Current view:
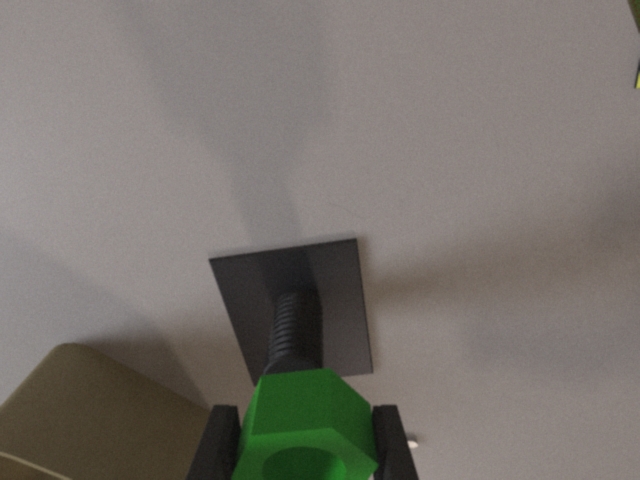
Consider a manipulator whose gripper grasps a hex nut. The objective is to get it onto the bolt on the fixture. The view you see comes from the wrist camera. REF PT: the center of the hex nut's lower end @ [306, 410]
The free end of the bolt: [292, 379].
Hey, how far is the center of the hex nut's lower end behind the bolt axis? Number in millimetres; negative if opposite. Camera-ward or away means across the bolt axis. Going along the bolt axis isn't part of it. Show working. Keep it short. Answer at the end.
Leading end at [306, 410], bolt at [292, 379]
Gap along the axis ≈ 14.5 mm
Pushed straight on, it lands at [307, 376]
Its miss has a component of 3.9 px toward the viewer
Scale that way ≈ 1.83 px/mm
Offset = 3.9 / 1.83 = 2.1 mm
Final answer: -2.1
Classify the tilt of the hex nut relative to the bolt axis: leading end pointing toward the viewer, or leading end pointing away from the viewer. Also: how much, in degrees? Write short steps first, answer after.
If it were straight, the hex nut would be seen about 54° from end-on
It's seen about 54° from end-on
Its back end leans 54 - 54 = 0°
Final answer: 0°
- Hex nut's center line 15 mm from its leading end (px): [304, 453]
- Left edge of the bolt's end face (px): [264, 377]
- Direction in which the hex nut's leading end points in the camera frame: [0.00, -0.47, 0.88]
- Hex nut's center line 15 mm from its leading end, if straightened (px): [304, 453]
